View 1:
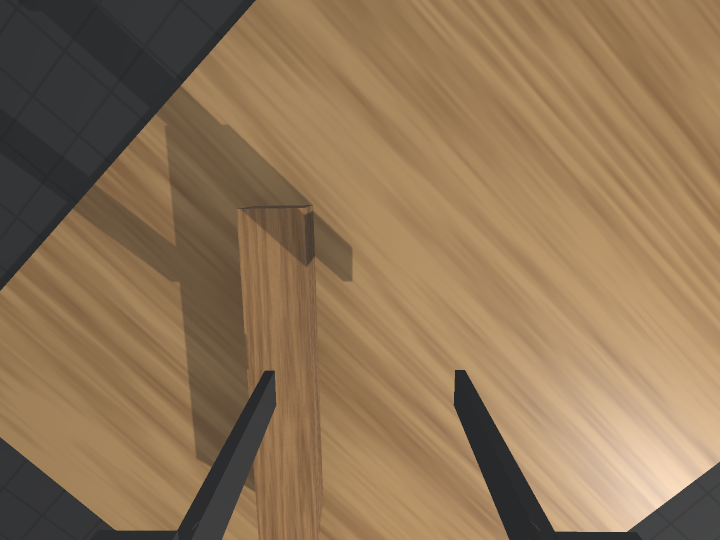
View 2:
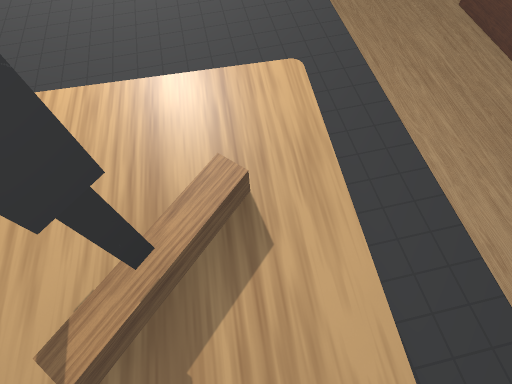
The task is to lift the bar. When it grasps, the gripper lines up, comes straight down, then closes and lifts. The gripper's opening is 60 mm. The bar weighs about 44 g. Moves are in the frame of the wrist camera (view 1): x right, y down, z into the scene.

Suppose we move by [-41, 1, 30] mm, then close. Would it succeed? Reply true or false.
true

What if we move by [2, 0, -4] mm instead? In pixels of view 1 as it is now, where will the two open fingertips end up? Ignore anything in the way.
[280, 390] and [463, 390]

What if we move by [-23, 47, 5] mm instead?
[212, 519] and [384, 519]
